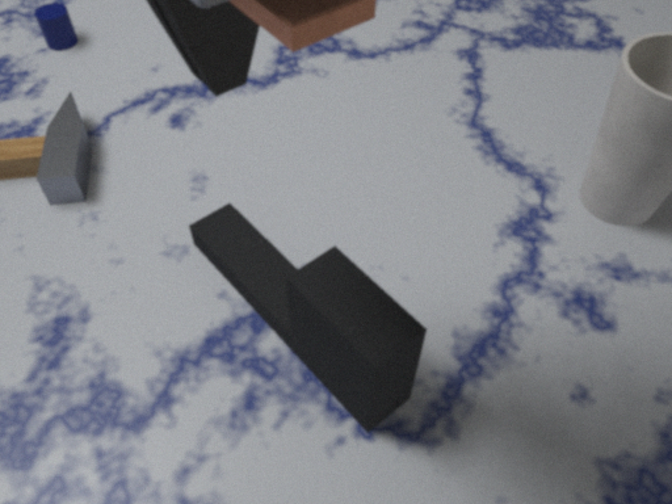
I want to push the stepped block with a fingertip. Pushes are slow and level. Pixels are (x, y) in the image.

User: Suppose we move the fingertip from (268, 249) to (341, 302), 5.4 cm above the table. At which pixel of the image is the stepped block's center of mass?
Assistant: (320, 318)

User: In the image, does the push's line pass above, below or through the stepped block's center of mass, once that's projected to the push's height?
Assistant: Through it

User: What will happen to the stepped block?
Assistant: It slides along with almost no turn.
